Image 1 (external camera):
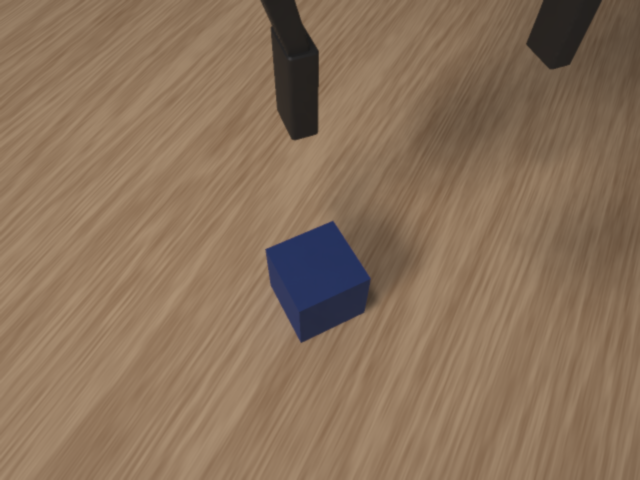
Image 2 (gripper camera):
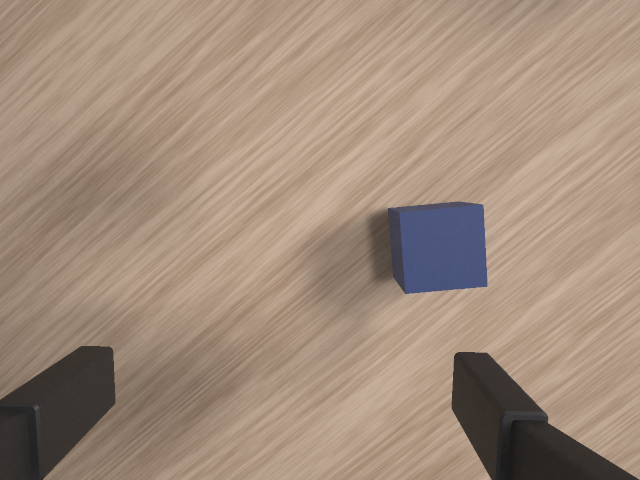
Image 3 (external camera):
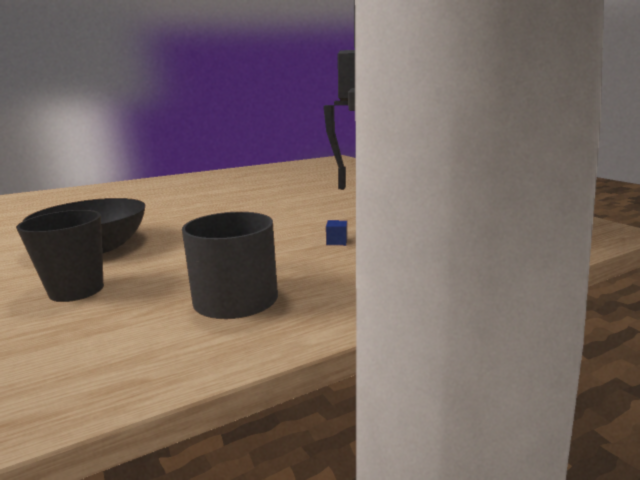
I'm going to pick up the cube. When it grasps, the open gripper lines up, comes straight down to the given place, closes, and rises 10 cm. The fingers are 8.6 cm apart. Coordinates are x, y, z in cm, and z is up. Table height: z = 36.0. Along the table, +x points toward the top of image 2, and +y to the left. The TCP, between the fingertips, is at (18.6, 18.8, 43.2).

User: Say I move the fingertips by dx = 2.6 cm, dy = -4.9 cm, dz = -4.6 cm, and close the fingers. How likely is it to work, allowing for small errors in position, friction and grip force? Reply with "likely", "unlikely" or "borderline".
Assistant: borderline
